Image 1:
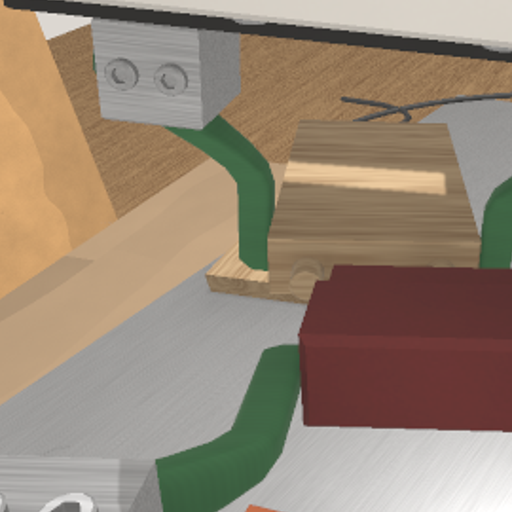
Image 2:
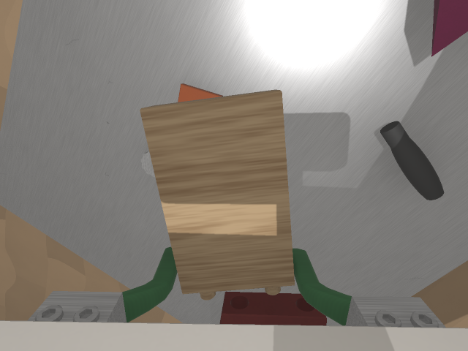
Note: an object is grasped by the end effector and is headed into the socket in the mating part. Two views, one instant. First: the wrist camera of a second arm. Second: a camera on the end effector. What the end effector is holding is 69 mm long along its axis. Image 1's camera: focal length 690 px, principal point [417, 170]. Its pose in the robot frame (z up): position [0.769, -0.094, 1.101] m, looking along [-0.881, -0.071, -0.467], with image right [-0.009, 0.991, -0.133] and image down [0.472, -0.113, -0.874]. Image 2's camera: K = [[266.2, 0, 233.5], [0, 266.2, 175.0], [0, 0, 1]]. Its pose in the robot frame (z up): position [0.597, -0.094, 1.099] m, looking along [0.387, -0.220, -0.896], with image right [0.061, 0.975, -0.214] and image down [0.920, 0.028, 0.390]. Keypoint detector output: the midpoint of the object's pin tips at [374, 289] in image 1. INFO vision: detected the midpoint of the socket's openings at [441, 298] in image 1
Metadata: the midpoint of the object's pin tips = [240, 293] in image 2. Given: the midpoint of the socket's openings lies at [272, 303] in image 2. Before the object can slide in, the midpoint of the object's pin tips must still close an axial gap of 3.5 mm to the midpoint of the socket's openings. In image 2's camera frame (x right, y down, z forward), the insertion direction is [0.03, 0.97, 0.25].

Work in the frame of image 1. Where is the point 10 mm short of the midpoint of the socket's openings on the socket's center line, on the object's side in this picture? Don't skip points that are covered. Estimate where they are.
[441, 269]
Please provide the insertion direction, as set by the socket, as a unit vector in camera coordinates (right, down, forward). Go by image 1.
[-0.03, 0.34, -0.94]
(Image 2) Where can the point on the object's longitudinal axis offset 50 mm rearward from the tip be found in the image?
[220, 161]
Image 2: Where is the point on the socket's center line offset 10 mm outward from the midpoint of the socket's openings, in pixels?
[272, 279]
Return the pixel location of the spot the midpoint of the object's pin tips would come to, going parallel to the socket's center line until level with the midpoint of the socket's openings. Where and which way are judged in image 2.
[240, 301]
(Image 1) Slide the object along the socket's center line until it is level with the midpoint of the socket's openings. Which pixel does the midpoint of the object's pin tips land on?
[372, 299]
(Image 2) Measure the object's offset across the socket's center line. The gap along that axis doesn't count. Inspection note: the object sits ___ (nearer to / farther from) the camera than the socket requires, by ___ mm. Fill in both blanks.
Farther from, 0.7 mm
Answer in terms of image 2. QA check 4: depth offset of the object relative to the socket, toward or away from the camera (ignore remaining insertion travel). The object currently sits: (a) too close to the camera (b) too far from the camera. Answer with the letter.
b
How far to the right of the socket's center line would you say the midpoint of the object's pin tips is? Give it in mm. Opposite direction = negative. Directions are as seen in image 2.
-11.5
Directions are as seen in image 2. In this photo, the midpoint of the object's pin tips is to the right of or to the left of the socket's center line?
Left
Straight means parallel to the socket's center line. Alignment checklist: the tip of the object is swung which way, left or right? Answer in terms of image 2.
right
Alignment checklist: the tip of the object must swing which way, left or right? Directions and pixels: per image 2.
left
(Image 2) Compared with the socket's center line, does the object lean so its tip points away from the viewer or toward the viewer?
Away
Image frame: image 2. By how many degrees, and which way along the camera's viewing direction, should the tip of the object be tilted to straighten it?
4° toward the camera
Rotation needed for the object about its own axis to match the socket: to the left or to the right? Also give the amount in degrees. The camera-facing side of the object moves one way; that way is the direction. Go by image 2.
Left, 2°
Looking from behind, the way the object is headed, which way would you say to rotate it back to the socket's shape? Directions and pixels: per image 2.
Clockwise.
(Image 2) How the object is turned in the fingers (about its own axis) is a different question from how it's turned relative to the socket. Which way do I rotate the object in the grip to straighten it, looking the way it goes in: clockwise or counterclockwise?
counterclockwise
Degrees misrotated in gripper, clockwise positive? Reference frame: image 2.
+2°
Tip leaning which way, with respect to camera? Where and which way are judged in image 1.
Away from the camera.
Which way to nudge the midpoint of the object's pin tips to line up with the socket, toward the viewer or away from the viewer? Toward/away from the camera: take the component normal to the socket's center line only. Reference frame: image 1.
Toward
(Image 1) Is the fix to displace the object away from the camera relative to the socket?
No
